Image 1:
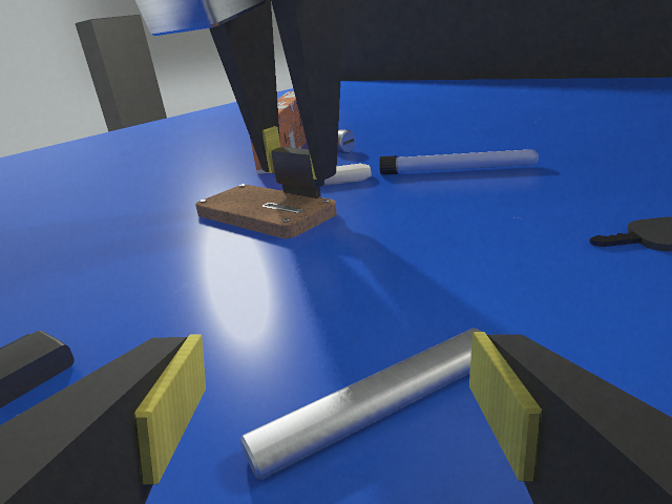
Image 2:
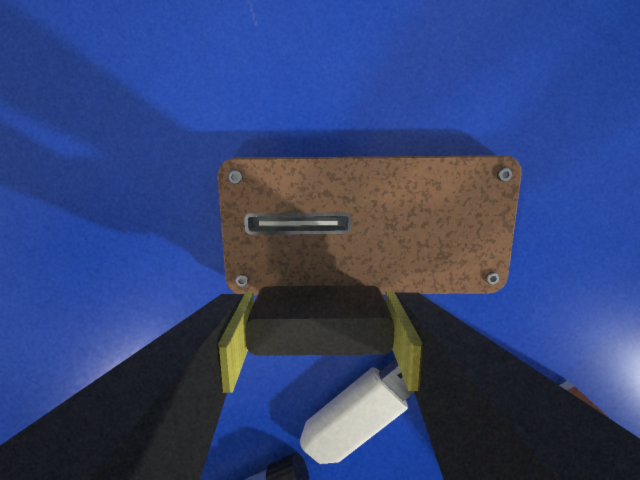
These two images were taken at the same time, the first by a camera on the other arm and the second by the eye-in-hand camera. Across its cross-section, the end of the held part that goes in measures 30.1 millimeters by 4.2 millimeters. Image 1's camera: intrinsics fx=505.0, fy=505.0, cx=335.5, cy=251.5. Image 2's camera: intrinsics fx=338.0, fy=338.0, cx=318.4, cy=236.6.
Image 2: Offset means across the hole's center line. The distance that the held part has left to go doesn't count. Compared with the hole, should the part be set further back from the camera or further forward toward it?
Further forward
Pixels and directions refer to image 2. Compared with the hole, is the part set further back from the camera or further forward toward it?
Further back
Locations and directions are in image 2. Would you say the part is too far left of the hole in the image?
No
